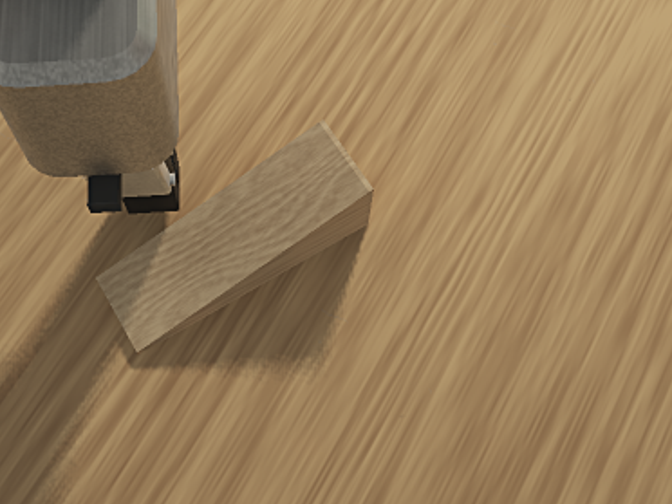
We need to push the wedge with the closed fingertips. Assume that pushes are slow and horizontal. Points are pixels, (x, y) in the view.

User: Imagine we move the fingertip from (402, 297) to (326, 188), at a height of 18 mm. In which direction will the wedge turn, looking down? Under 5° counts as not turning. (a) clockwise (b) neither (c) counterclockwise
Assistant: c
